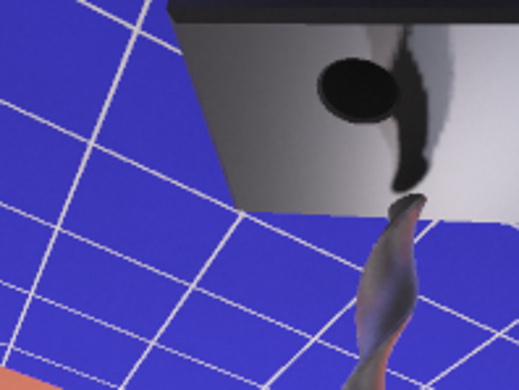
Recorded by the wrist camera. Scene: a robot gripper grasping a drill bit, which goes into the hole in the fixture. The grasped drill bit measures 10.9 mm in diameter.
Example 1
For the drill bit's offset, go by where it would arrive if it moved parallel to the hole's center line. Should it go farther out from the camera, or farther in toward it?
Farther in toward the camera, 20.4 mm.
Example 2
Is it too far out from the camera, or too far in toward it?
Too far out from the camera, 20.4 mm.
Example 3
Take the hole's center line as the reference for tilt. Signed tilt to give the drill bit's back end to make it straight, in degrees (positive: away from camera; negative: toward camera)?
-8°
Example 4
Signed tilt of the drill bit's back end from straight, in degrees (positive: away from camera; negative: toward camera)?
+8°
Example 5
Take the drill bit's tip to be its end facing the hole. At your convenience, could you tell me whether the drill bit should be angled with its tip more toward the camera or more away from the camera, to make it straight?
Away
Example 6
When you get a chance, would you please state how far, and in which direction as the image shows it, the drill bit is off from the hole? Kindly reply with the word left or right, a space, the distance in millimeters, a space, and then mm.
right 12.1 mm
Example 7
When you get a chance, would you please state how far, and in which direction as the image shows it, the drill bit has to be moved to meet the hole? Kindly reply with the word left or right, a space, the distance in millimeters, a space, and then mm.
left 12.1 mm
